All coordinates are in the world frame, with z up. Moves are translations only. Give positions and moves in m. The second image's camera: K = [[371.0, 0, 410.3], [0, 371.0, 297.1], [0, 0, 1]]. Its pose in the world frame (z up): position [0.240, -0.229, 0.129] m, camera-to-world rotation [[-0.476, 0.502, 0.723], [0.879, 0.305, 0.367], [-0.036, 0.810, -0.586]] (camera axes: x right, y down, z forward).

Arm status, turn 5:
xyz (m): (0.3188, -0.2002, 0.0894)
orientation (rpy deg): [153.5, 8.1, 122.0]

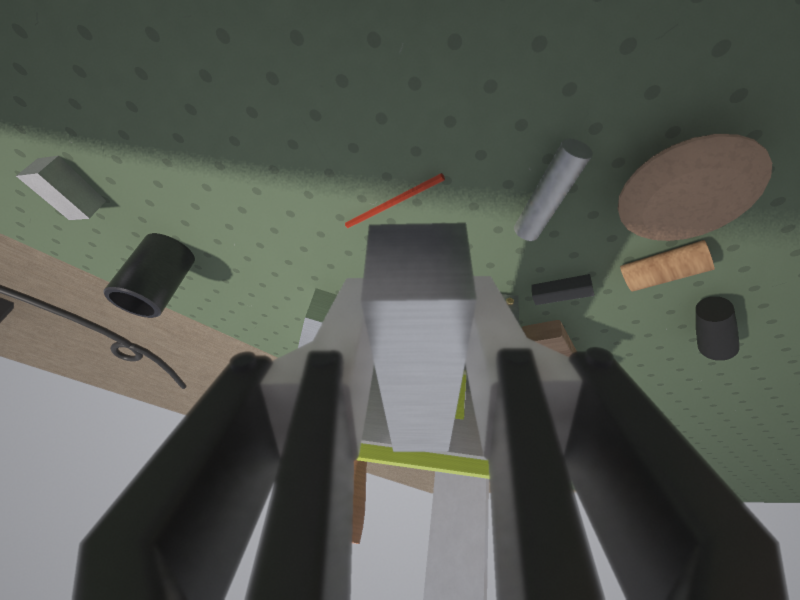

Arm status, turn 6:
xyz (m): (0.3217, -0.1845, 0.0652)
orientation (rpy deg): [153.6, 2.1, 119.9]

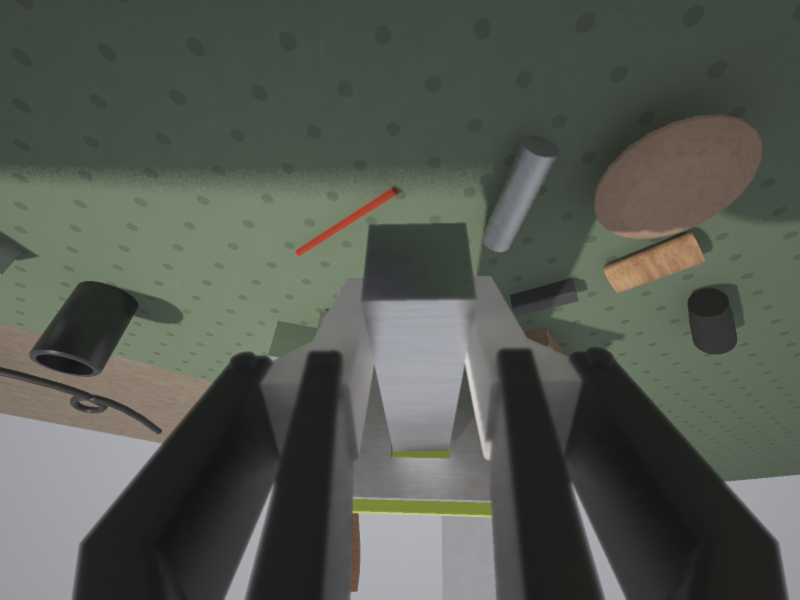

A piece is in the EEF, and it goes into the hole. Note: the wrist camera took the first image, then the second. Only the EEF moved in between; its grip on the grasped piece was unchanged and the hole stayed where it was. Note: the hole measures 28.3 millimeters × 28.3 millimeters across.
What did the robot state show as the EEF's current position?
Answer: (0.3217, -0.1845, 0.0652)
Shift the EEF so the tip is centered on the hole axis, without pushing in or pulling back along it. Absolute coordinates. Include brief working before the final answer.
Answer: Now at (0.3217, -0.1845, 0.0652)
Move by (0.0000, 0.0000, 0.0010)
x: 0.3217 + 0.0000 = 0.3217
y: -0.1845 + 0.0000 = -0.1845
z: 0.0652 + 0.0010 = 0.0662
Final answer: (0.3217, -0.1845, 0.0662)
